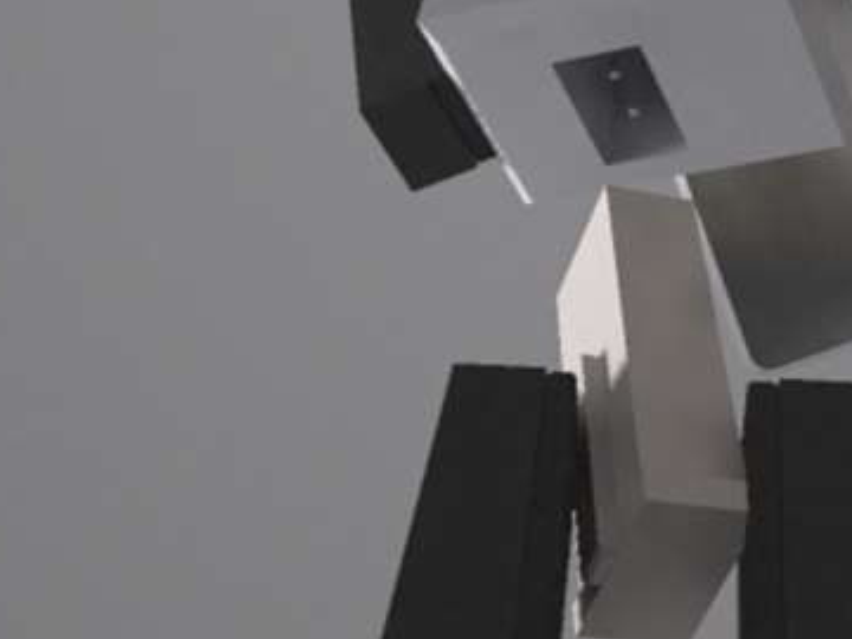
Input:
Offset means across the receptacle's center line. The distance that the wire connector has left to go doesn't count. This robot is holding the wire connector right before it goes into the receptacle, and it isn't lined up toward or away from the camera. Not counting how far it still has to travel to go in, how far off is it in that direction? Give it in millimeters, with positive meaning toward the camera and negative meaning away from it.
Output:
-4 mm
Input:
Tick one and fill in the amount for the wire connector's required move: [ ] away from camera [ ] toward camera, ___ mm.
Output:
Toward camera, 4 mm
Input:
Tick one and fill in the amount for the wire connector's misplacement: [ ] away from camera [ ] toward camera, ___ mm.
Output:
Away from camera, 4 mm
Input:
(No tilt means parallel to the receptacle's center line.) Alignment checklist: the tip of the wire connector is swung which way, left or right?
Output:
left
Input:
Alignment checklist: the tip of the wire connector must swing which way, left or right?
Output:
right
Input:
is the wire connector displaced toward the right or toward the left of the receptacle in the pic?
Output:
toward the right
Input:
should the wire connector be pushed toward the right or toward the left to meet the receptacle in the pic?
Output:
toward the left
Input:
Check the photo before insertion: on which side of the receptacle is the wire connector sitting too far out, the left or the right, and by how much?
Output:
The right, 1 mm
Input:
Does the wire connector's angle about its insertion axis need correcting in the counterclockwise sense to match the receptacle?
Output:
Yes.
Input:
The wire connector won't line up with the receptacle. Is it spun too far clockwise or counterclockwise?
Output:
It's spun 39° too far clockwise.
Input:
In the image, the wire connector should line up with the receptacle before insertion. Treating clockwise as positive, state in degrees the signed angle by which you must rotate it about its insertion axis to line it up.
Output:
-39°
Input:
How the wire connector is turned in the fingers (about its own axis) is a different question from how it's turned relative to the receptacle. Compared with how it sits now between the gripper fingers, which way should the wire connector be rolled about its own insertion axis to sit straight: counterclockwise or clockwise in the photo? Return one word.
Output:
counterclockwise
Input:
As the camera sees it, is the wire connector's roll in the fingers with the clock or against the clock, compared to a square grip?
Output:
with the clock
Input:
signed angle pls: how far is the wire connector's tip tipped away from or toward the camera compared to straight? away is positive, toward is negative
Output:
+7°
